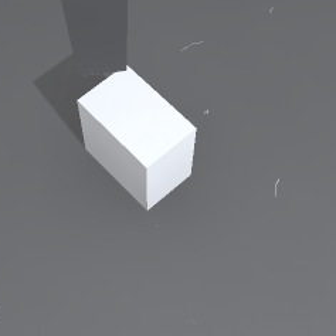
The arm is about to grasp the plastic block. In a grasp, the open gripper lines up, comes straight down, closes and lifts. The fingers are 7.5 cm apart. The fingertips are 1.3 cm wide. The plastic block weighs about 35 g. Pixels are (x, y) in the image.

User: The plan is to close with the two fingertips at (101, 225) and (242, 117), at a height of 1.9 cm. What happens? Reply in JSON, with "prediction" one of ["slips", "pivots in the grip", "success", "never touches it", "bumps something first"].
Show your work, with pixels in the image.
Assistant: Way in: clear.
The fingers overlap it by 1.9 cm from their tips.
Width at the pads: 2.5 cm
Once gripped, the pads press on it head-on.
Weight: about 35 g
Center of mass: (136, 139), 1.9 cm horizontally from the middle of where it's gripped
The pads can hold that.
Answer: {"prediction": "success"}
